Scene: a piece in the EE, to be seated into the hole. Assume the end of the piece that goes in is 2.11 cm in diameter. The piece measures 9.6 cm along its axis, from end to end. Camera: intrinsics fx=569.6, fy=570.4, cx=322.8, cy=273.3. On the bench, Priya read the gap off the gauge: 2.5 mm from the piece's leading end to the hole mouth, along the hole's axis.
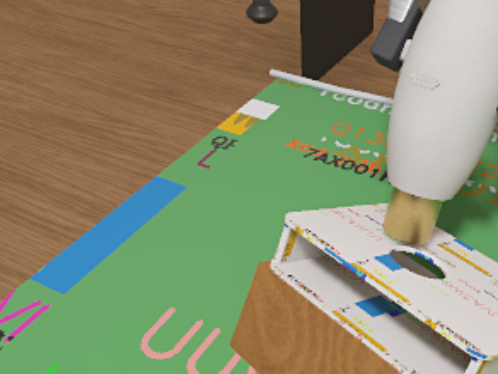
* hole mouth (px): [419, 261]
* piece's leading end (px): [405, 233]
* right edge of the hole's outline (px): [447, 273]
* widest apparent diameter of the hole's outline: 61 px
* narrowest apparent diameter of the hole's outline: 22 px
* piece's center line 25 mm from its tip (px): [423, 177]
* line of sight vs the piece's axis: 70°
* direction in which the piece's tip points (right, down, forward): [-0.22, 0.87, 0.44]
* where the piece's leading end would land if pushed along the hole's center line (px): [403, 238]
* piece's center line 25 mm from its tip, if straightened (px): [428, 179]

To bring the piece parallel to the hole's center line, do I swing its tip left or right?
left

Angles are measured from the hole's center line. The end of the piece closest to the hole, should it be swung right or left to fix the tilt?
It should be swung left.

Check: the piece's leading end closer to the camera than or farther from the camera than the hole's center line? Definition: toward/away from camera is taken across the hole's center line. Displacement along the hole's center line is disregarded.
farther

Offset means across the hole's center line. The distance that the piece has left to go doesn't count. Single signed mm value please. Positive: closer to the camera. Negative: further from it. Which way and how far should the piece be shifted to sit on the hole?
18

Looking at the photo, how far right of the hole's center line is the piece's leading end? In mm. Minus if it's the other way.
-10

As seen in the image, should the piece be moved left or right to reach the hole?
Right
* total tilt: 5°
